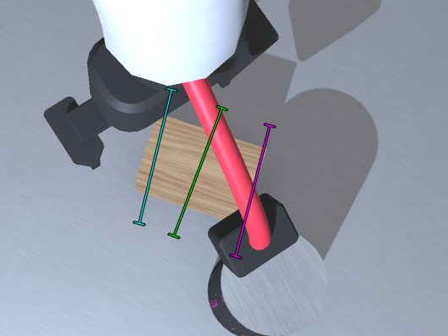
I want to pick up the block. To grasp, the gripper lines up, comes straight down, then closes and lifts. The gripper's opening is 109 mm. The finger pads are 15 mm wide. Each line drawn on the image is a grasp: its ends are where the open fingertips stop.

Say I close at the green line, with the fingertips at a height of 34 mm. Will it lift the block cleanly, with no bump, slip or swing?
Yes
